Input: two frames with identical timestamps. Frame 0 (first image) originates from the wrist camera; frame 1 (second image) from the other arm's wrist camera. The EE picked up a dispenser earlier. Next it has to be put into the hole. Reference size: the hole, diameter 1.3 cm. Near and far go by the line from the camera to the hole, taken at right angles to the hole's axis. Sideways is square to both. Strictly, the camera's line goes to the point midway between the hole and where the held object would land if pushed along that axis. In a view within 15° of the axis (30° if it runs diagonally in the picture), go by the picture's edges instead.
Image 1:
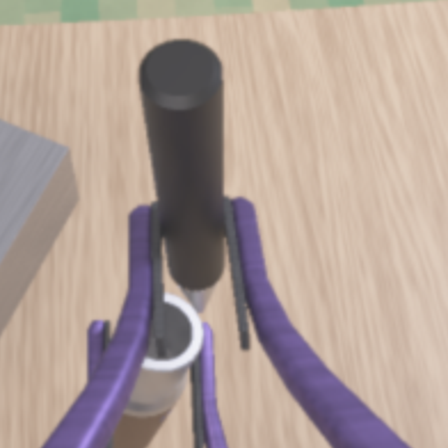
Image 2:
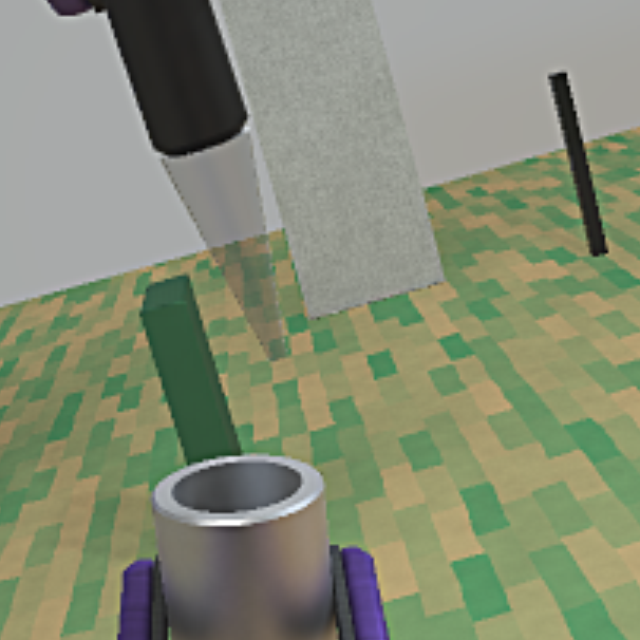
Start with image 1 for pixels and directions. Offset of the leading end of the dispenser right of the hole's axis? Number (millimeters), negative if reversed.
4.9

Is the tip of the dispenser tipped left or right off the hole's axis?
right

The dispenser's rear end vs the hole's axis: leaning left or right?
left

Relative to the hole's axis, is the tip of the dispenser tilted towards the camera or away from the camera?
away

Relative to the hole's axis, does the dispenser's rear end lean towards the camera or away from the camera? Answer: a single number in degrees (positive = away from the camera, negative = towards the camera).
-8
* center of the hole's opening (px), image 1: (160,330)
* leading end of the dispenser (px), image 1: (200,309)
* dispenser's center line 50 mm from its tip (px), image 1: (190,191)
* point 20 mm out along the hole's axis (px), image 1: (178,291)
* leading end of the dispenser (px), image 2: (278,357)
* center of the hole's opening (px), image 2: (236,485)
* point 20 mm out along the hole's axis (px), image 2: (215,289)
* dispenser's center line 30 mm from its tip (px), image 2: (175,57)
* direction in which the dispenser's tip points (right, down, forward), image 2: [0.31, 0.93, 0.20]
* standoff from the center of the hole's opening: 12.9 mm
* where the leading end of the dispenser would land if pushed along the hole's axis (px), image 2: (290,482)
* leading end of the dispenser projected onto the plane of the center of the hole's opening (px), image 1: (187,333)

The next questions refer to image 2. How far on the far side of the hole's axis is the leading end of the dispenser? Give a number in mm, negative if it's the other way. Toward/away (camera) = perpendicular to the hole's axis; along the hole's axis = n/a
-0.6

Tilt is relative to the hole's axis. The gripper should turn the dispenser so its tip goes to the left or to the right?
So the tip goes to the left.

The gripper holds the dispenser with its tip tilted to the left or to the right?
The tip is tilted to the right.
